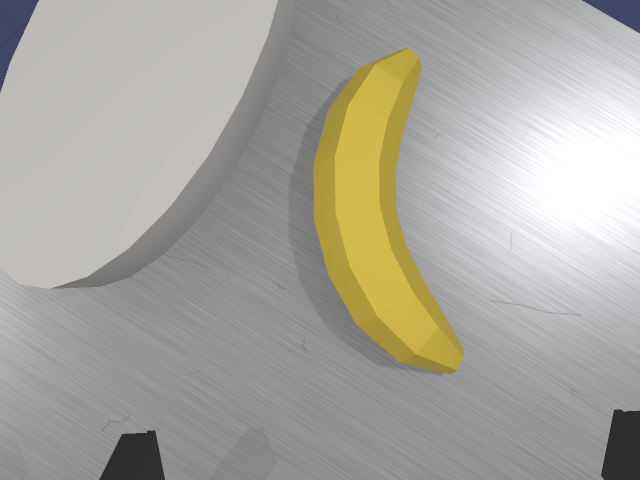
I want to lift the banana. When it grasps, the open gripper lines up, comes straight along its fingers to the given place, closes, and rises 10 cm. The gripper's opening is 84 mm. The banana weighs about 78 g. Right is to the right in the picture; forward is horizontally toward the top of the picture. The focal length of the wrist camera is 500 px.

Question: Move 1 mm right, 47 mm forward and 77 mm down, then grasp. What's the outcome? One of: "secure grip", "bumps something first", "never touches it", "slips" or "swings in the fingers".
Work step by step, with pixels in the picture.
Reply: Open fingertips: (240, 244) and (479, 233)
Their height above the table: 41 mm
Way in: clear.
Between the pads: nothing. They close 10 mm short of it.
Answer: never touches it
